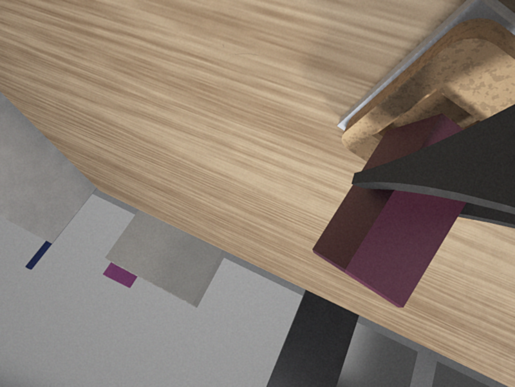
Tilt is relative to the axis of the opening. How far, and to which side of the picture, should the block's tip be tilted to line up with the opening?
13° to the left

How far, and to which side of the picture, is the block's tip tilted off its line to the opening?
13° to the right

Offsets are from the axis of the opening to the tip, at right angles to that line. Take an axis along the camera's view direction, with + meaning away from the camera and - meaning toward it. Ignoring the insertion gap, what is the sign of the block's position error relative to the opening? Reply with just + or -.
-

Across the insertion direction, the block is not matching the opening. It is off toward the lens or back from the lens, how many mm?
Toward the lens, 10.4 mm.

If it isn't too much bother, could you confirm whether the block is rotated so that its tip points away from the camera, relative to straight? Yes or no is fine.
No

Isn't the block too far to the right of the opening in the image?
Yes
